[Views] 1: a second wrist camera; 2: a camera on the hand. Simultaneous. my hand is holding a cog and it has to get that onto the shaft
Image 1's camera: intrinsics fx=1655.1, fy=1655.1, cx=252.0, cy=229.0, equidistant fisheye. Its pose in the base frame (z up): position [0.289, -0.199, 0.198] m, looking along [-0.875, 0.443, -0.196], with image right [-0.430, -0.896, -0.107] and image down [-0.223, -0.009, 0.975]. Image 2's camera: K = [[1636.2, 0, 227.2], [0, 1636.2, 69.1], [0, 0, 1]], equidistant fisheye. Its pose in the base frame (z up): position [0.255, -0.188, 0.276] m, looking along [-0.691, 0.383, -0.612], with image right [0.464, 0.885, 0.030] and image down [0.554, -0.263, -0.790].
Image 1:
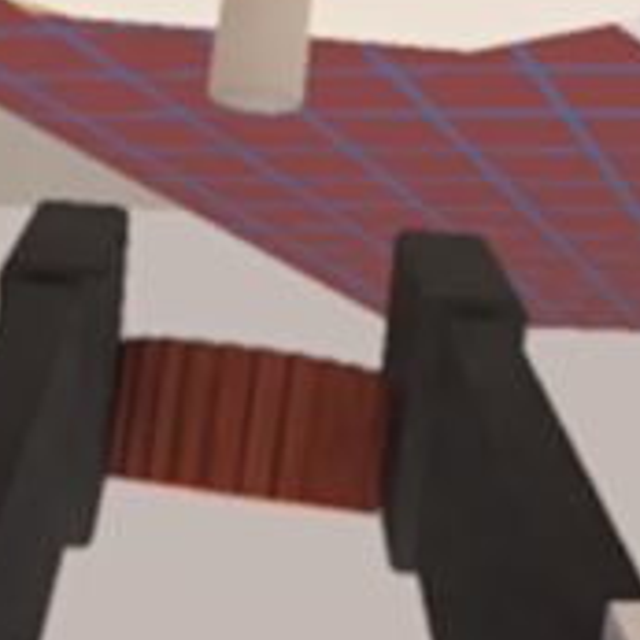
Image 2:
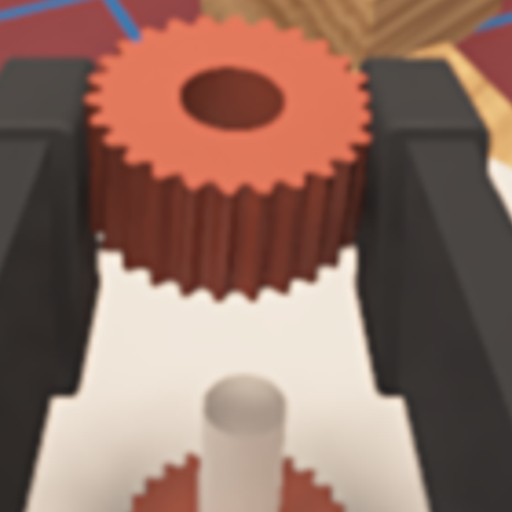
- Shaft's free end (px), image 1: (255, 98)
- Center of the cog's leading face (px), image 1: (257, 359)
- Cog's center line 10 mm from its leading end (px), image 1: (240, 477)
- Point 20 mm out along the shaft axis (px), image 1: (229, 332)
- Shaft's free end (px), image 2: (244, 405)
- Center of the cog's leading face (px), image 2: (223, 206)
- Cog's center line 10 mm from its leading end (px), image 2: (230, 114)
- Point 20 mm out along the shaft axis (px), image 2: (253, 251)
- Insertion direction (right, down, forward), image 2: [-0.03, 0.79, 0.61]
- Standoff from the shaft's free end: 21.6 mm
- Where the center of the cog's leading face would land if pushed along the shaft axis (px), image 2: (217, 374)
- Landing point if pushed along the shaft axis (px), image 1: (283, 113)

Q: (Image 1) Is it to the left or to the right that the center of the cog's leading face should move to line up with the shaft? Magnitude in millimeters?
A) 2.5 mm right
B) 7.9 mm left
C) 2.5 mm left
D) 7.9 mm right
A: C

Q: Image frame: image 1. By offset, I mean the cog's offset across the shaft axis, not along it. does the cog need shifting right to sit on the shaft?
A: no

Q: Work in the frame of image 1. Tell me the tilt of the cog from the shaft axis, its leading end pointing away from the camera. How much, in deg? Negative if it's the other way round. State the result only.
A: -1

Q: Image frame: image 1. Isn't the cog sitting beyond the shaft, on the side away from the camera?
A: Yes

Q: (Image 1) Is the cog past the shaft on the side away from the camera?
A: Yes

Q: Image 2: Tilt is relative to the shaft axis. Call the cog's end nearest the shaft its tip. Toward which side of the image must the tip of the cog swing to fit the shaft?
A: Right
